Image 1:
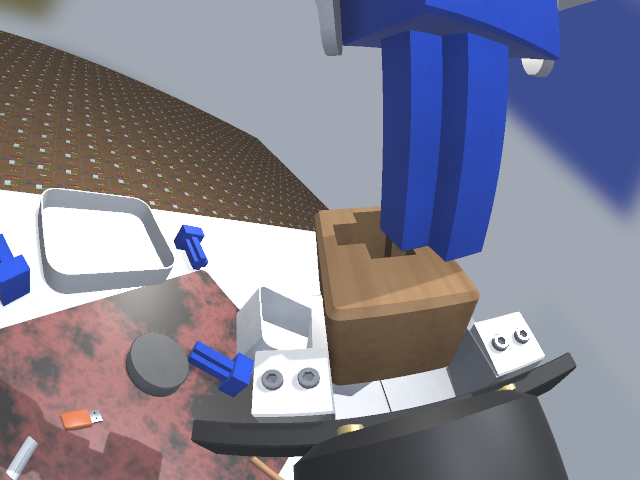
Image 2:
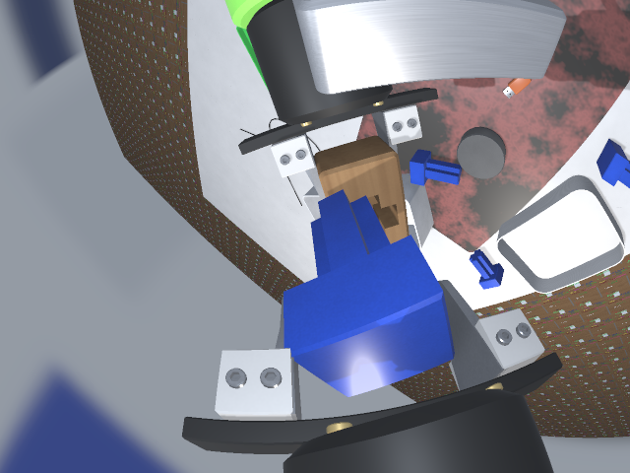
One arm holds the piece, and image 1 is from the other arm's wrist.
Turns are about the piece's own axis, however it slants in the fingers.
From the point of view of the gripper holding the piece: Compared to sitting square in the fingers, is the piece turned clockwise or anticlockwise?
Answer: Anticlockwise
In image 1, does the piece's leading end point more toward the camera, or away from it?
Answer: Away
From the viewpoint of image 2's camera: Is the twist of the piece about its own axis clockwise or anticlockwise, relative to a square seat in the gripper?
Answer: Anticlockwise
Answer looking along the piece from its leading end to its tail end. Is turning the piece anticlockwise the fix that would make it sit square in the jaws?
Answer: Yes
